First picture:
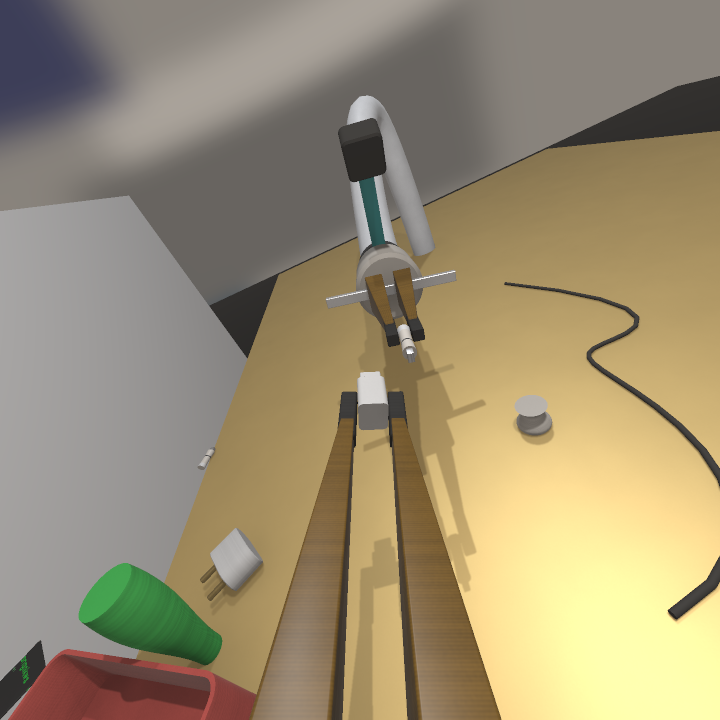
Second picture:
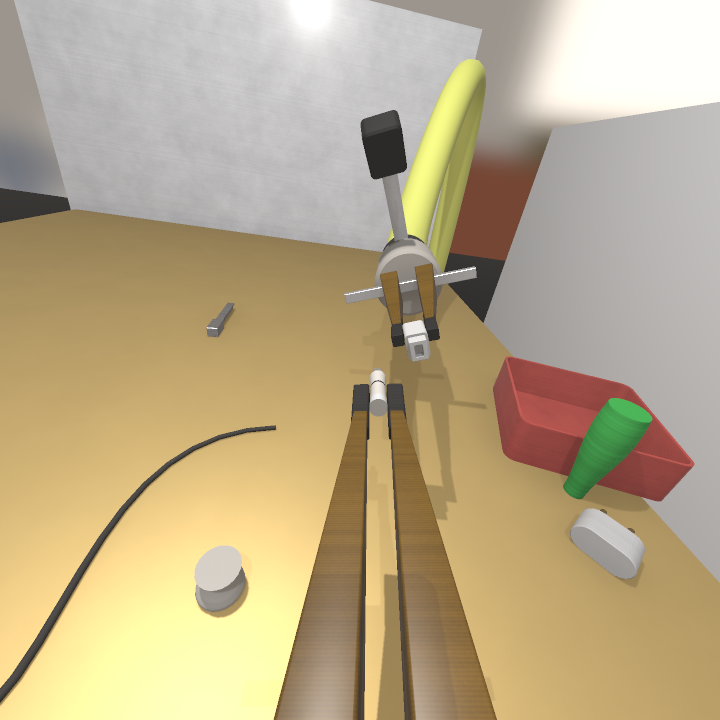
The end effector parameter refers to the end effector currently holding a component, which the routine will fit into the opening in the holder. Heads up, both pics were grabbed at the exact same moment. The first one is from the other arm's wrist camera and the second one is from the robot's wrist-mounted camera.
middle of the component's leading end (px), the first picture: [411, 358]
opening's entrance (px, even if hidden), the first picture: [370, 381]
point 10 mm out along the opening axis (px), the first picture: [369, 369]
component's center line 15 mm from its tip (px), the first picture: [407, 343]
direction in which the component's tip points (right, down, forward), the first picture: [0.05, 0.56, -0.83]
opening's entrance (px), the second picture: [419, 350]
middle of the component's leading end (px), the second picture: [377, 373]
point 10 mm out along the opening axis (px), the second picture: [421, 359]
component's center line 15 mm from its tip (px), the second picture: [378, 390]
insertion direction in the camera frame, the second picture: [0.01, -0.46, 0.89]
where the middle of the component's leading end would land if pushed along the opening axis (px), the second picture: [377, 357]
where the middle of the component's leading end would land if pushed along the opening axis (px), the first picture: [417, 377]

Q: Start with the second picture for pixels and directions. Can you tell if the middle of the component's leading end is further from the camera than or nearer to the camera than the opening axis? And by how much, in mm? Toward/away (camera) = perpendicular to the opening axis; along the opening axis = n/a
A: 0.3 mm further

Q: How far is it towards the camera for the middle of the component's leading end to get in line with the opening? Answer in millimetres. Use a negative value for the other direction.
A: 0.3

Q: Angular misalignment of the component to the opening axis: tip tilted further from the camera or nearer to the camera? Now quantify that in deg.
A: 0 deg

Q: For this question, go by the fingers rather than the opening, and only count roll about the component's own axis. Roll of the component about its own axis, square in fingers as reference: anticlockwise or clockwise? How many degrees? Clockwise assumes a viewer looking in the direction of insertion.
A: 0 deg

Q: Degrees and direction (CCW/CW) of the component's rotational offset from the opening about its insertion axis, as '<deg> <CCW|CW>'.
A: 11 CW

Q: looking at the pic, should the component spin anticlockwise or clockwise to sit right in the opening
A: anticlockwise

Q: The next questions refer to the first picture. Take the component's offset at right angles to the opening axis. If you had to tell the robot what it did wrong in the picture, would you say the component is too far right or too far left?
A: I'd say it's too far right.

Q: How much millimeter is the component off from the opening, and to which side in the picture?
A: 22.2 mm to the right

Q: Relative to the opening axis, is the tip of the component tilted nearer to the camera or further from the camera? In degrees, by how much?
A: 0 deg

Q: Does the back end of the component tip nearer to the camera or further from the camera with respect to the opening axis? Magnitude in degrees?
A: 0 deg
